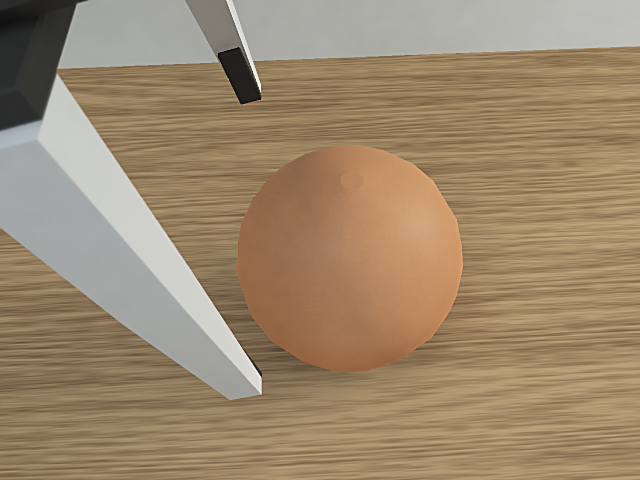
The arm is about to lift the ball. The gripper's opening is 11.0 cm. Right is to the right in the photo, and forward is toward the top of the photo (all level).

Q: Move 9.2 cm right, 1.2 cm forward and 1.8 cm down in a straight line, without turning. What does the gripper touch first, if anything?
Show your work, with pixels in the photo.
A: Path of the gripper's tip: (249, 217) to (523, 222)
Height above the table: 4.0 cm to 2.2 cm
Nothing is in the way.
Answer: Nothing
